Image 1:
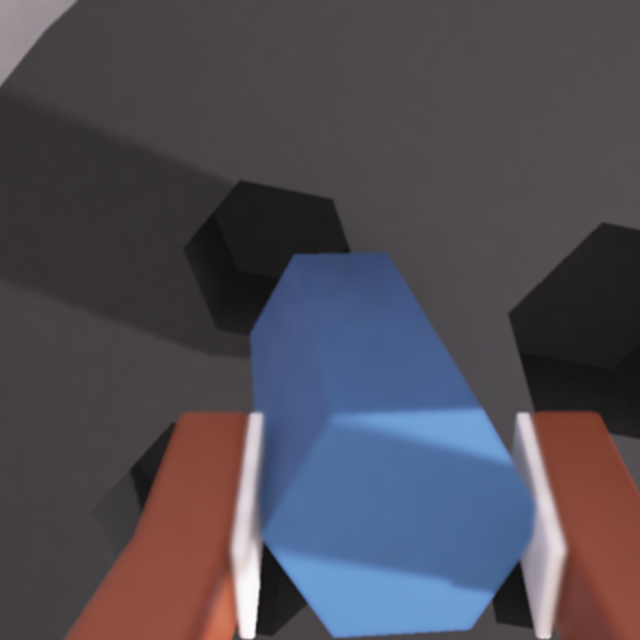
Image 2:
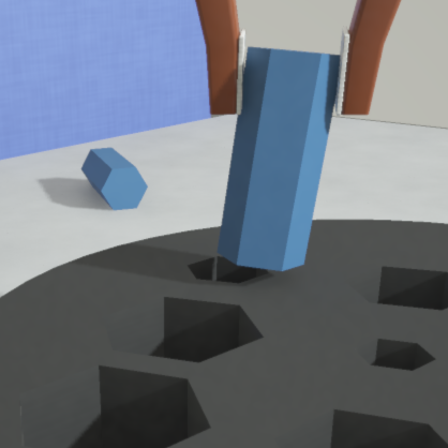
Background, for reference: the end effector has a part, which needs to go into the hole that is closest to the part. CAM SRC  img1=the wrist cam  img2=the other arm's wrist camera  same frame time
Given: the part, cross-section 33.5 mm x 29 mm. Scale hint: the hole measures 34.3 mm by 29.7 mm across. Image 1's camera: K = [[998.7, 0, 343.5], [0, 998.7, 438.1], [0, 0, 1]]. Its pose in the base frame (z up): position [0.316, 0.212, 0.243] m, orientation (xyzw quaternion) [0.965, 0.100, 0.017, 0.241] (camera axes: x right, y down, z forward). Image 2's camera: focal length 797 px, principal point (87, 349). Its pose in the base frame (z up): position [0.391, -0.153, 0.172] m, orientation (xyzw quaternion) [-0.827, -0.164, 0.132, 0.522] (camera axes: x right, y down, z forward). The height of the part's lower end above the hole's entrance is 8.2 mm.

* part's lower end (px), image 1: (340, 330)
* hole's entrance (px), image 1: (272, 266)
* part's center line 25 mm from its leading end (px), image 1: (355, 377)
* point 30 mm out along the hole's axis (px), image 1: (258, 325)
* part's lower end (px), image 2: (259, 258)
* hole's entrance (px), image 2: (227, 269)
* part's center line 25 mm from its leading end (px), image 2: (270, 194)
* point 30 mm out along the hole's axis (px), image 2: (229, 196)
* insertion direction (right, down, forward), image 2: [0.05, 0.91, 0.42]
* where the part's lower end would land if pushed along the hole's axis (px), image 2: (259, 278)
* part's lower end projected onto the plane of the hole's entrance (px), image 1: (341, 315)
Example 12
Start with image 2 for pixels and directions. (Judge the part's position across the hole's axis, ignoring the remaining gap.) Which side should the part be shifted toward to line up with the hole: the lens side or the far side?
the far side
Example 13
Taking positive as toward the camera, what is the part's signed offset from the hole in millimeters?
+10.1 mm
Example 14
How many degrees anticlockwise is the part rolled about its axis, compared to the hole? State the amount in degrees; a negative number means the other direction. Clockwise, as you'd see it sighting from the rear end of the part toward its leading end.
11
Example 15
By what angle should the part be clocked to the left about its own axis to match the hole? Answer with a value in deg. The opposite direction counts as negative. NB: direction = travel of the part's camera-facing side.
11
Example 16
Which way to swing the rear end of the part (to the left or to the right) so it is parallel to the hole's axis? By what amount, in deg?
left, 7 deg
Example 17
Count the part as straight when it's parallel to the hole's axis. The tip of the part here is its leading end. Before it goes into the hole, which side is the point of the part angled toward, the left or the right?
It's angled toward the left.
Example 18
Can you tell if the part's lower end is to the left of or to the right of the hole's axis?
right
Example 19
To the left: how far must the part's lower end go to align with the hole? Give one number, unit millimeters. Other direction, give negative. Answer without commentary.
12.6
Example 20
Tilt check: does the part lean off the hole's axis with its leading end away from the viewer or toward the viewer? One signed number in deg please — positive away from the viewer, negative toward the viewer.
-4
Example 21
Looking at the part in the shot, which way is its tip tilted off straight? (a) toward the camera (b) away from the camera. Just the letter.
a
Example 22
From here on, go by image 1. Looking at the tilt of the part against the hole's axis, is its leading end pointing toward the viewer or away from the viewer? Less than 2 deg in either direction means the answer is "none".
away
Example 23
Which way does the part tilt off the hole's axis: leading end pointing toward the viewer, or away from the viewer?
away
